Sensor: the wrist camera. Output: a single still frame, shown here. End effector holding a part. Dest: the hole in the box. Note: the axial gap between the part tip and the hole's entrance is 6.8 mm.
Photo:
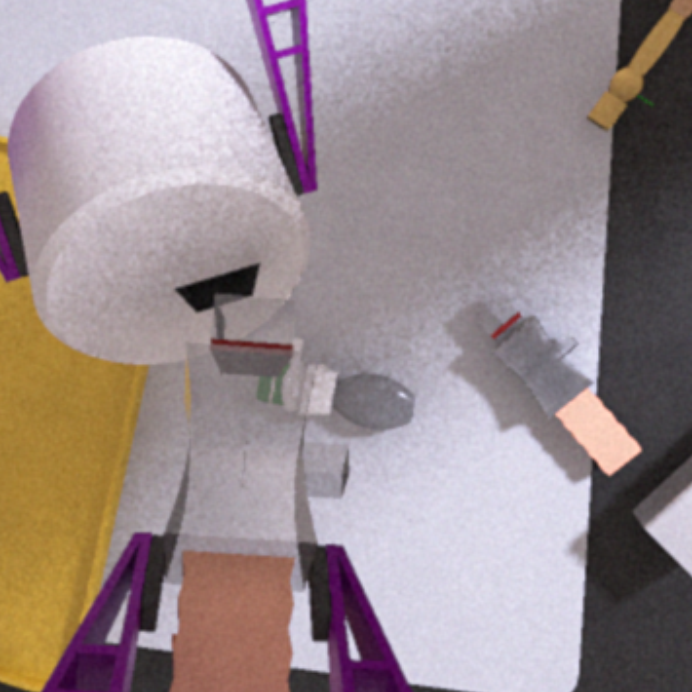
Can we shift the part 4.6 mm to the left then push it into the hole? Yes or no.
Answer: No. Swing the part's tail end 19° to the right, pivoting on its tip. Turn it 11° anticlockwise, as seen from its tail end. Then make that move, and slide it straight in.
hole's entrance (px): [221, 290]
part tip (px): [253, 308]
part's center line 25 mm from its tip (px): [246, 426]
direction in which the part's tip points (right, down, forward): [0.03, -0.78, 0.63]
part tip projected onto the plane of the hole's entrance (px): [244, 281]
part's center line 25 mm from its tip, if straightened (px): [294, 418]
